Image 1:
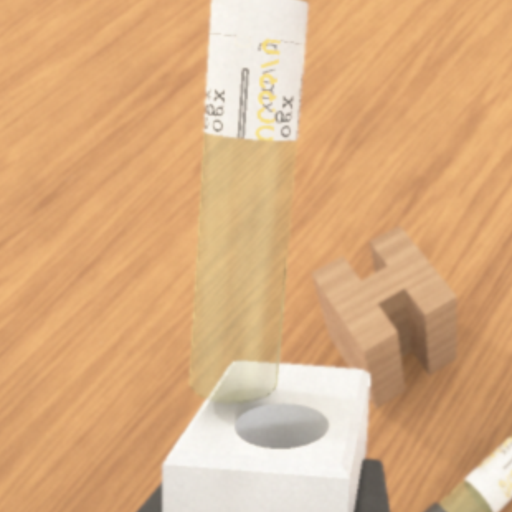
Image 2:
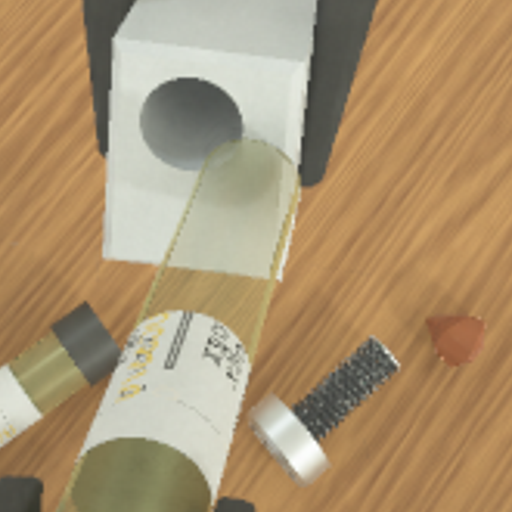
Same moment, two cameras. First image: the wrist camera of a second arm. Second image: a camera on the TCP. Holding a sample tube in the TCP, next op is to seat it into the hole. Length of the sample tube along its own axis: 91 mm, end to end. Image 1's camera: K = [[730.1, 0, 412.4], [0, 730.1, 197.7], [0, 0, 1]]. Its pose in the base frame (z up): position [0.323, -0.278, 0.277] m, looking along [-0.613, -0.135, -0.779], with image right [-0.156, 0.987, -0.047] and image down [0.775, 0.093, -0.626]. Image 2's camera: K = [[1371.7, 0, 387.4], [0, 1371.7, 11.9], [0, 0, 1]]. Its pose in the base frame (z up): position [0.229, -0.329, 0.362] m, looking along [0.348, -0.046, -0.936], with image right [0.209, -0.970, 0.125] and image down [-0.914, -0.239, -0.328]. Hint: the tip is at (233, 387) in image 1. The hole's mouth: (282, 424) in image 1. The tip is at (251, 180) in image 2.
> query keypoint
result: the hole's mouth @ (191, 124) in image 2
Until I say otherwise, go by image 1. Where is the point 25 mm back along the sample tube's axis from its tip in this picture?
(243, 250)

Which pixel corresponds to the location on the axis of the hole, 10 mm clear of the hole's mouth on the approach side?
(284, 369)

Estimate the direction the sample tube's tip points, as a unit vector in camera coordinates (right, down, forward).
[-0.10, 0.98, 0.15]

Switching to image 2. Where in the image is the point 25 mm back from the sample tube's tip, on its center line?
(218, 272)

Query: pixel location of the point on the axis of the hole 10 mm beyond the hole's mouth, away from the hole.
(179, 154)

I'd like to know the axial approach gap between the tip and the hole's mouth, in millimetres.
3.1

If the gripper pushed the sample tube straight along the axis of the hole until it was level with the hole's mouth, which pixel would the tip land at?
(253, 171)

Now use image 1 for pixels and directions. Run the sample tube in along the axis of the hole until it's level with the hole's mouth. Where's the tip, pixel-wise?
(233, 403)

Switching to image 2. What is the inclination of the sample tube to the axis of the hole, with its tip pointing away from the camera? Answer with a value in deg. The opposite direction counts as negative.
-2

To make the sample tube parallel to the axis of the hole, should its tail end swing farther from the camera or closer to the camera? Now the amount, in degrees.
2° closer

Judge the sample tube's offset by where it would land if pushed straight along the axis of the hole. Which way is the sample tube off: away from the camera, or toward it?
away

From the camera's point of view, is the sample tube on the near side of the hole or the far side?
The far side.

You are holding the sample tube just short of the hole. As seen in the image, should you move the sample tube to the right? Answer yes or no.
No

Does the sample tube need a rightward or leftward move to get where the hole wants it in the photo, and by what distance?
Leftward, 11.3 mm

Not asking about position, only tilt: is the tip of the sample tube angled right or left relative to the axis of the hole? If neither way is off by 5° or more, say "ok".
ok
